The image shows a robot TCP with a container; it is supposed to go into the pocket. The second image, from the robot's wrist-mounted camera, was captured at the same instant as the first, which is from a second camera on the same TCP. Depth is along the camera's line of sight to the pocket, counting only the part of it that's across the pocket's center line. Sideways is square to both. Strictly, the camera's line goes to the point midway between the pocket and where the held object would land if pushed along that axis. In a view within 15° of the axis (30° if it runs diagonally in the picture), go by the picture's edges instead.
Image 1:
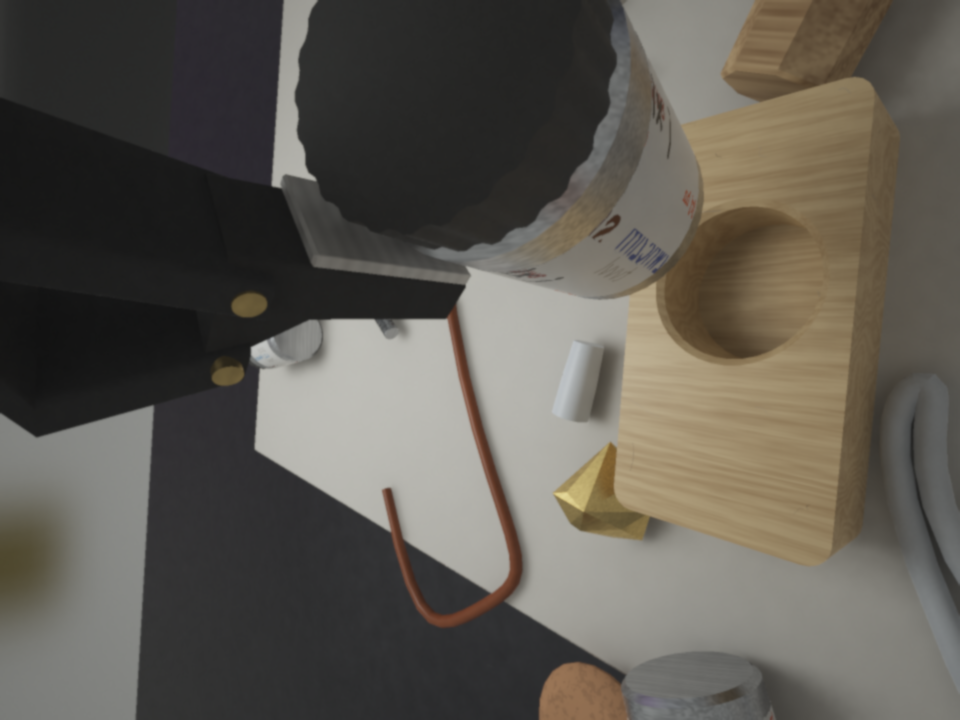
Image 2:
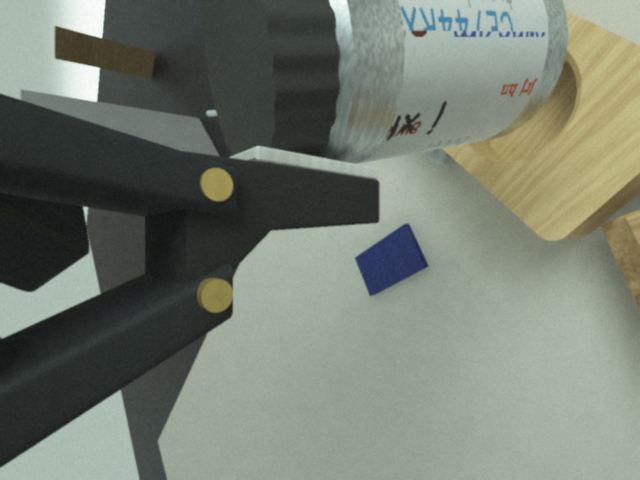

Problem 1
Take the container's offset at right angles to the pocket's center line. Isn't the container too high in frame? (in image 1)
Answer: Yes

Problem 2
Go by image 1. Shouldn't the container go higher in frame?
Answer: No

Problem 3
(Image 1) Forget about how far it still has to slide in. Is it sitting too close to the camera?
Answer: No

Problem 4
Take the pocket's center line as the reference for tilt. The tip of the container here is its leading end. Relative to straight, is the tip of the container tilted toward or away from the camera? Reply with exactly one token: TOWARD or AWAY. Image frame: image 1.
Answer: AWAY

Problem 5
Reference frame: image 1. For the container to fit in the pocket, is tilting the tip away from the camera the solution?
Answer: No
